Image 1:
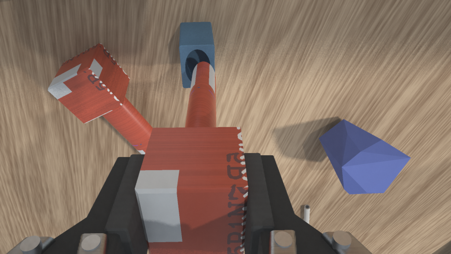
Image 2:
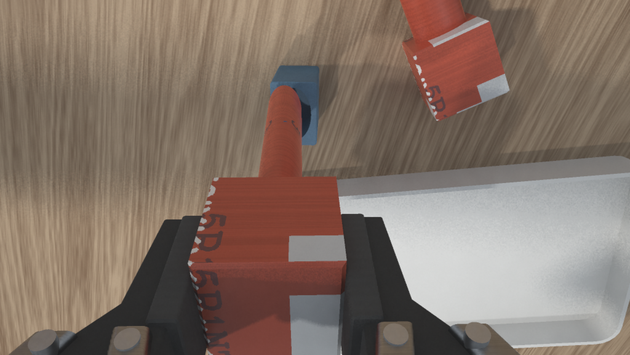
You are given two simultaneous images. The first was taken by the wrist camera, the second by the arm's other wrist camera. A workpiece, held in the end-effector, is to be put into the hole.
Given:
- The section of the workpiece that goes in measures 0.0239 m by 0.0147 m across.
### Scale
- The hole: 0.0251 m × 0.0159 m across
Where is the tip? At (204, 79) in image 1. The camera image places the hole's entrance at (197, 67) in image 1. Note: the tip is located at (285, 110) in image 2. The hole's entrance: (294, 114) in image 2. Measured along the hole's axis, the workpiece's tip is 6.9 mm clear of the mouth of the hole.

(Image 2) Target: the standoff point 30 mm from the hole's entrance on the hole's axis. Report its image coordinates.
(288, 138)
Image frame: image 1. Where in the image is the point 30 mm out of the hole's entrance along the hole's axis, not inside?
(199, 95)
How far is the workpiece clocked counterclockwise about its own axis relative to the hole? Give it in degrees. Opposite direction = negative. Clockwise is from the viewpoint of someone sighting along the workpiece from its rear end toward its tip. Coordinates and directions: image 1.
0
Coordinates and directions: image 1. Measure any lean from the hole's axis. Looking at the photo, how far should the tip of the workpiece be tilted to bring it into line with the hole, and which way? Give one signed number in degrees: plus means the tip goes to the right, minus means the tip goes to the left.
-4°
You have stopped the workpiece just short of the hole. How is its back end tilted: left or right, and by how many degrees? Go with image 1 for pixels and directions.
Left, 4°
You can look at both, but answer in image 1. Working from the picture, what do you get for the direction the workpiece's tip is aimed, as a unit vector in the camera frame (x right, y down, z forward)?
[-0.02, -0.56, 0.83]
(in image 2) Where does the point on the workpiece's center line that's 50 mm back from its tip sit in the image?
(280, 172)
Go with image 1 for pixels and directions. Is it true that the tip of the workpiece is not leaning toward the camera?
Yes
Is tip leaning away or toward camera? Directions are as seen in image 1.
away
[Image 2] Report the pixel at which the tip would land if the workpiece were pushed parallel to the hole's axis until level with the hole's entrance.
(286, 105)
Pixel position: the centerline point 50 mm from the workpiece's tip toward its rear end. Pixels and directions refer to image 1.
(201, 123)
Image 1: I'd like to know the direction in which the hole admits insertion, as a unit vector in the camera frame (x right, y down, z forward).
[-0.09, -0.66, 0.74]
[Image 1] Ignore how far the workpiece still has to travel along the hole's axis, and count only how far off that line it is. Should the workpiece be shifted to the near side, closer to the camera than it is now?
Yes
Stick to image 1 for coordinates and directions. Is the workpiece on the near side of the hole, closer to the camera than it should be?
No
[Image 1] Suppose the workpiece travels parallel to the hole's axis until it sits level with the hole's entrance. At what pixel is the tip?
(203, 73)
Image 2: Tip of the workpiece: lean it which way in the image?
Right
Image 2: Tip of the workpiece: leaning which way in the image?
Left
